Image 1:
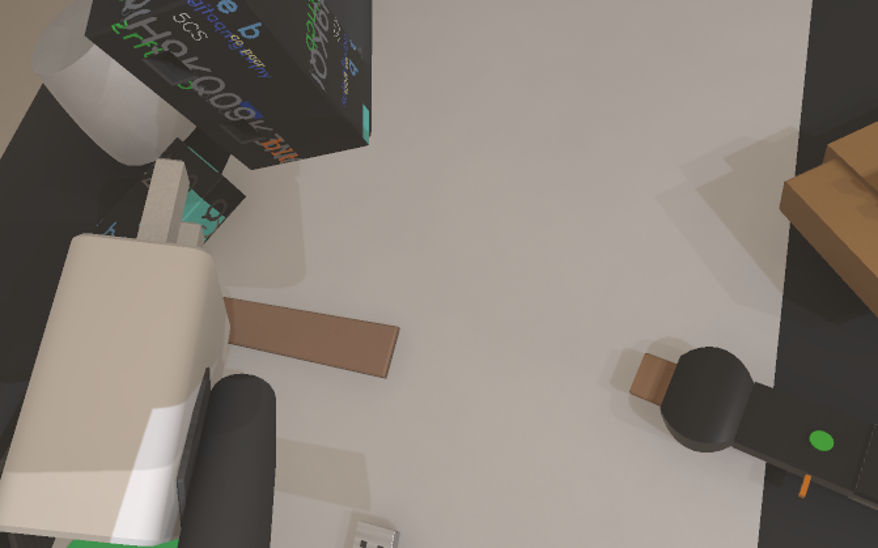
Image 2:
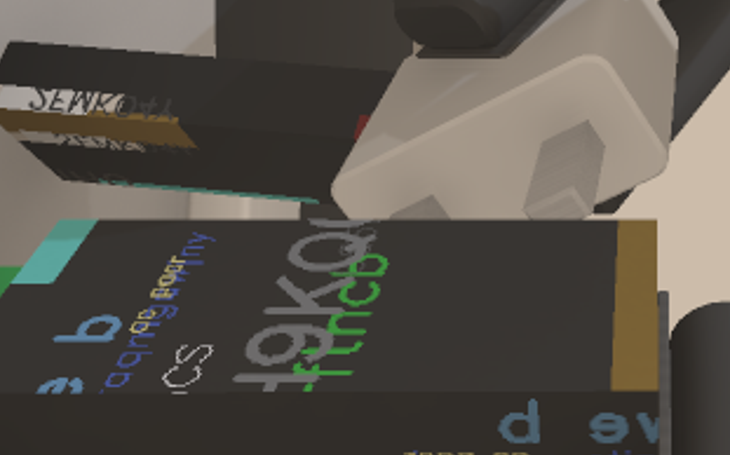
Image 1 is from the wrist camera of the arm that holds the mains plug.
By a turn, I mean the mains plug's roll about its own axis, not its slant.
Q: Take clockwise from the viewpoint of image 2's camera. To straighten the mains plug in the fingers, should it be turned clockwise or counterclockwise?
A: Clockwise
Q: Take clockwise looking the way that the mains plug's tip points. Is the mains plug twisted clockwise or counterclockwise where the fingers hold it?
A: Clockwise
